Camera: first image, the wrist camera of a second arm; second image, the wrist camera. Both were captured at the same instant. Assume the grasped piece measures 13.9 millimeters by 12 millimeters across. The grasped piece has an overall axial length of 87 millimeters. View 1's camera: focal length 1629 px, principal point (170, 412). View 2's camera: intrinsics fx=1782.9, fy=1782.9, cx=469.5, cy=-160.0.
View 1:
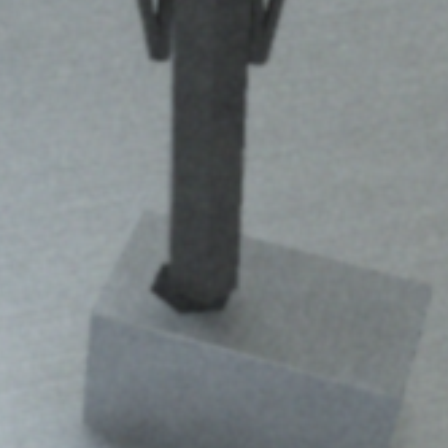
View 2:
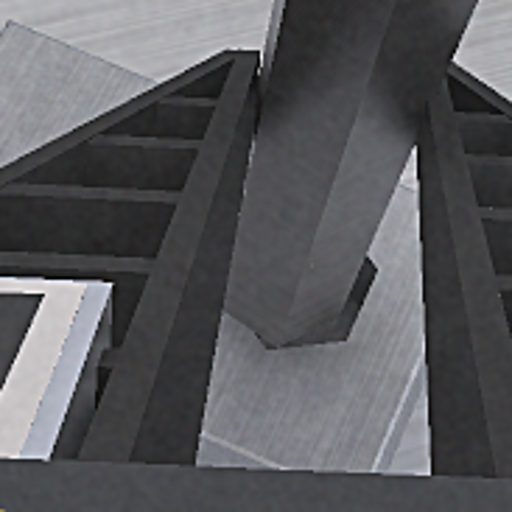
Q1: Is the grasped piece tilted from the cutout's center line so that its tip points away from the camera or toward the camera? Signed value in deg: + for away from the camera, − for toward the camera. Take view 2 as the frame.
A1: +3
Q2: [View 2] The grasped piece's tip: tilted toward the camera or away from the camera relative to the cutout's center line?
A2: away
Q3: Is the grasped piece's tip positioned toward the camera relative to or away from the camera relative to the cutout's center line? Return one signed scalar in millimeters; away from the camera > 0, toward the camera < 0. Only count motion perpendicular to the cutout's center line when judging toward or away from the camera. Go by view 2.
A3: -0.6
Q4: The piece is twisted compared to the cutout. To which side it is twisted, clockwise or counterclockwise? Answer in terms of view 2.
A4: Counterclockwise
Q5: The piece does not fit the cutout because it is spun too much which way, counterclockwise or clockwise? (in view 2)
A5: counterclockwise
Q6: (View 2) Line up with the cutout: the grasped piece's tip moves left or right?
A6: right
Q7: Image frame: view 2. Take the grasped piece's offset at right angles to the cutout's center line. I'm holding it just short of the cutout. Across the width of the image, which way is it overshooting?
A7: To the left.
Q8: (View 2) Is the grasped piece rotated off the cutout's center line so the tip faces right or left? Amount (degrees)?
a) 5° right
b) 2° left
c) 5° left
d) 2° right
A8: c
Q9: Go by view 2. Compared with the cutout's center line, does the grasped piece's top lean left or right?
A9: right
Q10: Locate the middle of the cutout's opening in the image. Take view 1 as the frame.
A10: (192, 286)
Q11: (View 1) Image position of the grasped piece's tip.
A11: (203, 277)
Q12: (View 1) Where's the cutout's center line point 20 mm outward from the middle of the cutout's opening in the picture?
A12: (204, 198)
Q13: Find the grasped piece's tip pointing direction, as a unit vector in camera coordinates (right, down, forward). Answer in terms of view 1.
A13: [-0.01, 0.72, 0.69]
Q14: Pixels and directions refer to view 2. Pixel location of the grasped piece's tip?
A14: (282, 278)
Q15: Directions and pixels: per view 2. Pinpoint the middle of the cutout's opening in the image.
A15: (300, 278)
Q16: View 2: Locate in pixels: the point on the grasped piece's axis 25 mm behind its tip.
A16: (305, 202)
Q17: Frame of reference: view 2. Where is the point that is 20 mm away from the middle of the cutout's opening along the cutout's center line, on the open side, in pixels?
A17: (302, 209)
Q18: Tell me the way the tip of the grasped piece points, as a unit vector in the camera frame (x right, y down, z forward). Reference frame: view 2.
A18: [-0.17, 0.48, 0.86]
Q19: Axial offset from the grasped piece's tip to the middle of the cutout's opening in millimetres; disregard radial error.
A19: 1.6 mm
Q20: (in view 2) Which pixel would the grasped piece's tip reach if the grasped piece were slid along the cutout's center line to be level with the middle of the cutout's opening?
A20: (282, 283)
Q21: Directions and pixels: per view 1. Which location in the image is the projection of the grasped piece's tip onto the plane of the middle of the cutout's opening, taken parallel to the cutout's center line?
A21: (202, 284)
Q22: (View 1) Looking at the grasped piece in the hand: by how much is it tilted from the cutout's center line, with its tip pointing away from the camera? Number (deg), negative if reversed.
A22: -1
